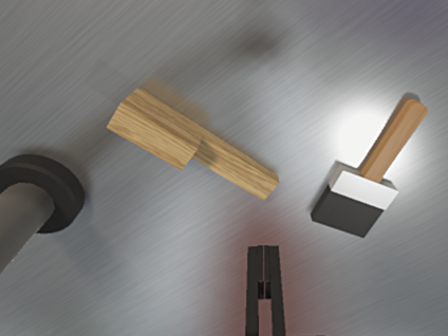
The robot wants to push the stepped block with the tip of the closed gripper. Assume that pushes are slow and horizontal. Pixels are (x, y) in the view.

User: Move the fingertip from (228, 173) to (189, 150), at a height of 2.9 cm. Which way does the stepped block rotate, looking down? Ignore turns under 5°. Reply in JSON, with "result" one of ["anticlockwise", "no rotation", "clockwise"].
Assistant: {"result": "no rotation"}
